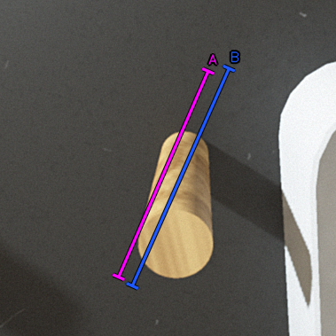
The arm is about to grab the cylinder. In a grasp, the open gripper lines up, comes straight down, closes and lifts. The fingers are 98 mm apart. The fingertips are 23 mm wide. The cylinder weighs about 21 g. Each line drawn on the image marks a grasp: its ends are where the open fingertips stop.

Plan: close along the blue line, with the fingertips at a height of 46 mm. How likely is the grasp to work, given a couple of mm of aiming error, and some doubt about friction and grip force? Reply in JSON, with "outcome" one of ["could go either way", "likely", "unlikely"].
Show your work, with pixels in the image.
Open fingertips: (132, 285) and (229, 68)
Way in: clear.
The fingers overlap it by 43 mm from their tips.
Width at the pads: 22 mm
Once gripped, the pads press on it head-on.
Weight: about 21 g
Center of mass: (181, 189), 2 mm horizontally from the middle of where it's gripped
The pads can hold that.
Answer: {"outcome": "likely"}
